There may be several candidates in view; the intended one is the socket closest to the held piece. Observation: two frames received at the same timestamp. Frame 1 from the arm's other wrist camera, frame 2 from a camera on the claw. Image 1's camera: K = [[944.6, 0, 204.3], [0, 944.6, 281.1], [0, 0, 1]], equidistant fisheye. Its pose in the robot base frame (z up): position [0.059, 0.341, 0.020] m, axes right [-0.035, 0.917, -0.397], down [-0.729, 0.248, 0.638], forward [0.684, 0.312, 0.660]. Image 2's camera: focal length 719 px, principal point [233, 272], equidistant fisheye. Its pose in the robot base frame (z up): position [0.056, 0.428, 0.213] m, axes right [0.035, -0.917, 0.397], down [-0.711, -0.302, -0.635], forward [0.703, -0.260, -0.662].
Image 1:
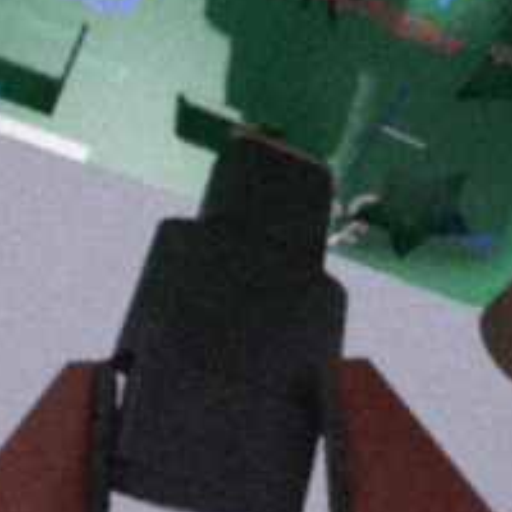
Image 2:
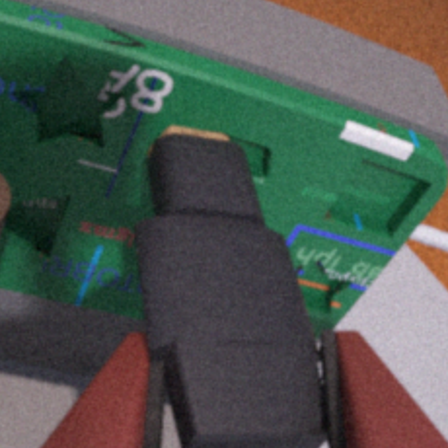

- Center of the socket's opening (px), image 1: [224, 132]
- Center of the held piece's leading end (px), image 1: [275, 162]
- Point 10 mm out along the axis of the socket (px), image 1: [222, 164]
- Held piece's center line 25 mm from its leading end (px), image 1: [258, 244]
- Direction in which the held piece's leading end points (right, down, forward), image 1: [0.18, -0.65, 0.74]
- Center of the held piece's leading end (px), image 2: [192, 143]
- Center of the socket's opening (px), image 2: [233, 156]
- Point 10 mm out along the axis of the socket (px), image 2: [236, 182]
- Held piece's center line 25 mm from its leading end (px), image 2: [209, 218]
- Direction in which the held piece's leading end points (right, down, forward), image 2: [-0.18, -0.76, 0.62]
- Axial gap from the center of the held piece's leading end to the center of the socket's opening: 1 mm
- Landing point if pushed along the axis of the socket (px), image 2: [192, 140]
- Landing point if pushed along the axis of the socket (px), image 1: [275, 157]
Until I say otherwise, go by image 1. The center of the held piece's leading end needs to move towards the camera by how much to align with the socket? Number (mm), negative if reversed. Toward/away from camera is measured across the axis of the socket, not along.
+5
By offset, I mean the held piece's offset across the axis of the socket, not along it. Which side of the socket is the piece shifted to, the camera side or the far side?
The far side, 5 mm.
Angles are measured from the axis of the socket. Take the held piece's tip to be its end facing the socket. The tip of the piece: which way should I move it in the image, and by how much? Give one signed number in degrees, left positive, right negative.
6.5°
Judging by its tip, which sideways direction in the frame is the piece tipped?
Right
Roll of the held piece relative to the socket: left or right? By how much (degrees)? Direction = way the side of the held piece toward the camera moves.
3.5 degrees left
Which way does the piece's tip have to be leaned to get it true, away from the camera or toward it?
Toward
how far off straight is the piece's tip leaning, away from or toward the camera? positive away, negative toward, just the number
+3.0°
